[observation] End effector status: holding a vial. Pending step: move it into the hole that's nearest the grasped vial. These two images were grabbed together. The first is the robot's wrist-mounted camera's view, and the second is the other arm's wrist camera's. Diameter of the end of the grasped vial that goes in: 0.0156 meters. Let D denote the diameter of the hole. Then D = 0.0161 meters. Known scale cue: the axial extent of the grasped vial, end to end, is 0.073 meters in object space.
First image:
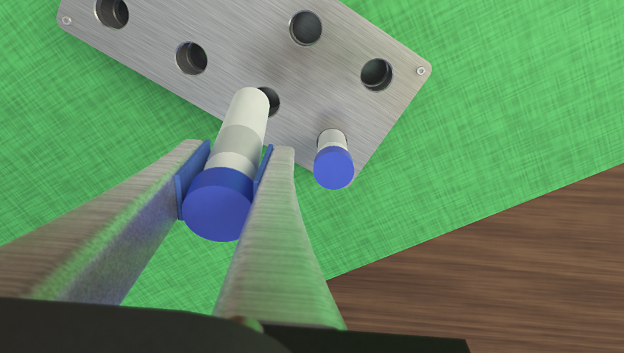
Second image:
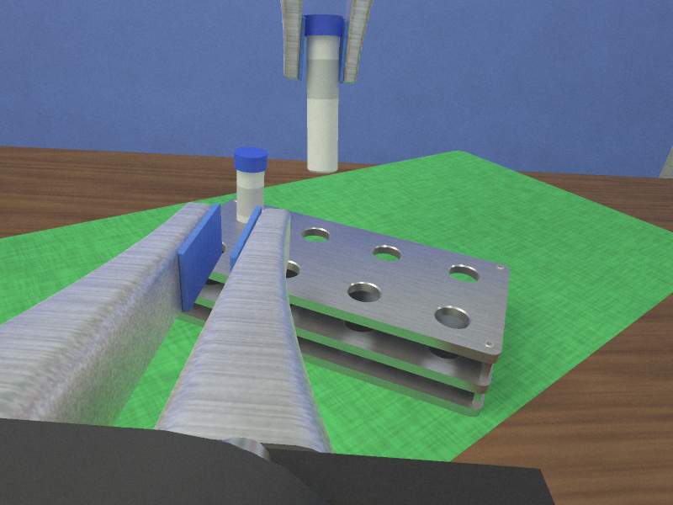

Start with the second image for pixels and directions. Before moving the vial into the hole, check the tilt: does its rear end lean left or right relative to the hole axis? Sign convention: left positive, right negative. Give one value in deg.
+5
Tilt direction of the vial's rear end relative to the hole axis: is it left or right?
left
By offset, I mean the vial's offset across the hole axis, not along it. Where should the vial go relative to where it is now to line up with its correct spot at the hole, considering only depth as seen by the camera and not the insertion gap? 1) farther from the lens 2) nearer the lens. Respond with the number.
1
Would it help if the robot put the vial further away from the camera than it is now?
Yes
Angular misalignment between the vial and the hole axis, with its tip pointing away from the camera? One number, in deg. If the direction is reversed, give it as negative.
-9
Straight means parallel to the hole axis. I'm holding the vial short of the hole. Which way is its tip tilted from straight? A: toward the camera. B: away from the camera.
A
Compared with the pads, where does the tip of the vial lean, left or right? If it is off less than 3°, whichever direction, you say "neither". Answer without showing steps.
right
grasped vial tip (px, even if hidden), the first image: (251, 104)
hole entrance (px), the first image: (264, 102)
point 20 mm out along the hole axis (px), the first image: (258, 111)
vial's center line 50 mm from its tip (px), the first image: (232, 168)
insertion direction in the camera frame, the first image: [0.03, -0.40, 0.92]
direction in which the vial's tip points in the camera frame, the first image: [-0.02, -0.56, 0.83]
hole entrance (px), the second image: (316, 234)
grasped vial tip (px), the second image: (322, 170)
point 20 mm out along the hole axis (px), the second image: (318, 202)
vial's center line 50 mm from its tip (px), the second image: (322, 67)
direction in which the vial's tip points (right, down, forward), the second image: [-0.01, 0.94, 0.34]
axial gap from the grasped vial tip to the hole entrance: 4.24 cm
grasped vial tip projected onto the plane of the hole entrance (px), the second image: (316, 241)
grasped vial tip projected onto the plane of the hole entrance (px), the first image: (265, 86)
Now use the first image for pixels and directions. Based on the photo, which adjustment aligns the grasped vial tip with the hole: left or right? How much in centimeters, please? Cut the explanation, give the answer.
left, 0.13 cm
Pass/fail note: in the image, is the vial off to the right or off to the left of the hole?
Off to the right
